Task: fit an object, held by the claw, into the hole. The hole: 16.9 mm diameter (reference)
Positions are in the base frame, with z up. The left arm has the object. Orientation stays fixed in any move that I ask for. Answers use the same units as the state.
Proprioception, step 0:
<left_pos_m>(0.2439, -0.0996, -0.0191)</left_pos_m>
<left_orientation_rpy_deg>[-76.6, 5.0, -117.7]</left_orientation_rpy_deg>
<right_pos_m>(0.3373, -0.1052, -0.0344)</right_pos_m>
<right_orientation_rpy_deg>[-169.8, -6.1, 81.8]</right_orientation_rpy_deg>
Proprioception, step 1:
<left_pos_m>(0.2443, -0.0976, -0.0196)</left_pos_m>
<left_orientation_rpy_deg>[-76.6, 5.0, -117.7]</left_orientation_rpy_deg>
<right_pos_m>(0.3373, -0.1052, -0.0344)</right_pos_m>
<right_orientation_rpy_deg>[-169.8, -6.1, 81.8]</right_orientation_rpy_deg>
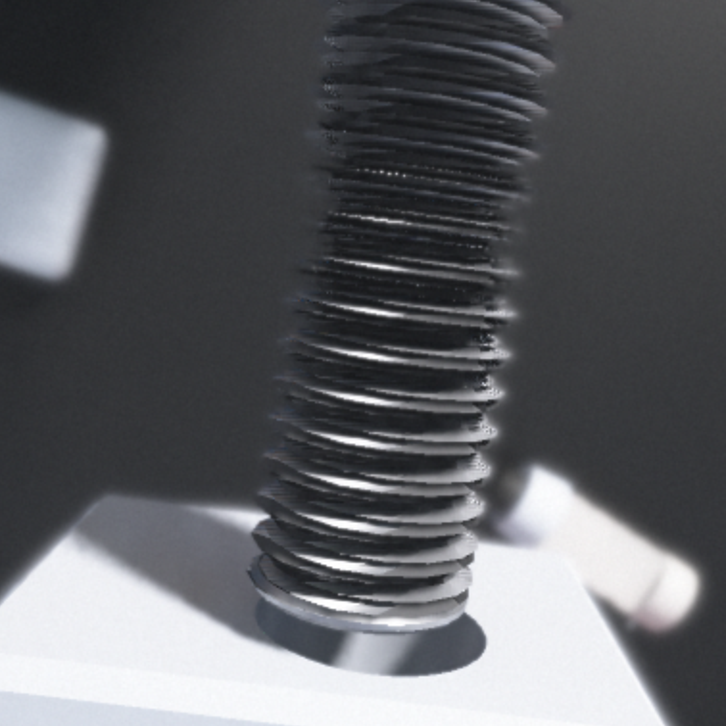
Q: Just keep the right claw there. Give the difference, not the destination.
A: (0.0000, 0.0000, 0.0000)
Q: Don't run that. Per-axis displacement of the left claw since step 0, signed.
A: (0.0004, 0.0020, -0.0005)
